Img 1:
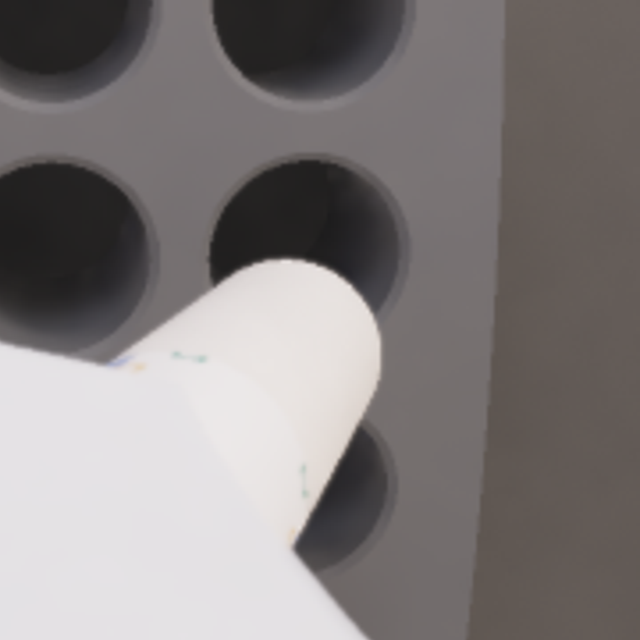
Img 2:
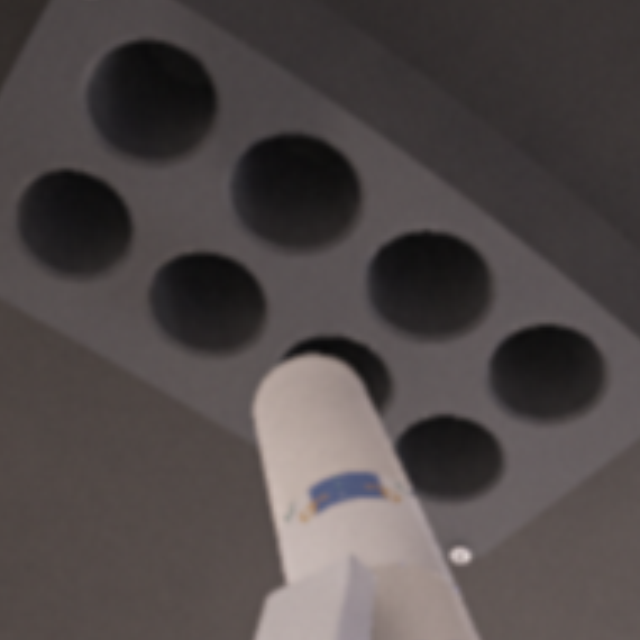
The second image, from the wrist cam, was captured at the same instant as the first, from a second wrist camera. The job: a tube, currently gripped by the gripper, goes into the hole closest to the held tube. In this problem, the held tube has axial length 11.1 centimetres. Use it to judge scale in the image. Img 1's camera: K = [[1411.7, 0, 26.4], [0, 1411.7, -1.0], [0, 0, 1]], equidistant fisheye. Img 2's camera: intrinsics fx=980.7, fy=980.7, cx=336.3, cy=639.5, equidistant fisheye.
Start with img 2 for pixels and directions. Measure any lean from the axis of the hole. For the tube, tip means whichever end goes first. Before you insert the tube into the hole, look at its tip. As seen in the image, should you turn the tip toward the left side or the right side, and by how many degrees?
The right side, 12 degrees
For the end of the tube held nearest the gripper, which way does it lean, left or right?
right
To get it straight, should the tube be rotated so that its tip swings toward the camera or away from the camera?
Toward the camera
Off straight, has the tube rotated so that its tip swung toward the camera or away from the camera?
Away from the camera
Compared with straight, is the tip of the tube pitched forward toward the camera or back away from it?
The tip is pitched back away from the camera.
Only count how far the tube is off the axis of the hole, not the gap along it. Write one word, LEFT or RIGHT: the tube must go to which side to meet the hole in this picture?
RIGHT
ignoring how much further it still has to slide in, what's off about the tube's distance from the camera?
it's too close
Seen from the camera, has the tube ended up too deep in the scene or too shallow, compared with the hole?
Too shallow
